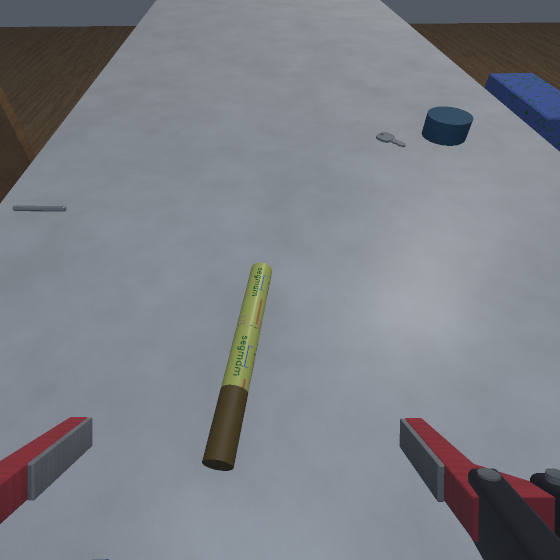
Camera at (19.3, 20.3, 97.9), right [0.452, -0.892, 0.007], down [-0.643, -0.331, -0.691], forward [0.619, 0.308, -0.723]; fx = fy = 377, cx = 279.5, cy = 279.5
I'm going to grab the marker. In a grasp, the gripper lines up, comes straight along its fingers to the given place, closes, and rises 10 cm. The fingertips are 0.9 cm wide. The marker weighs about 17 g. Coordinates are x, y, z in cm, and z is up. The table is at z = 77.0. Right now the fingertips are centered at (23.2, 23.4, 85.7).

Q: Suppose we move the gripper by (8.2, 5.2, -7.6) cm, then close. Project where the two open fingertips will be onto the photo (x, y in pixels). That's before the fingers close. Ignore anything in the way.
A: (171, 328) and (324, 329)

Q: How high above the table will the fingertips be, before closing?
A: 1.1 cm

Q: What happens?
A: It's held firmly, and lifts cleanly.
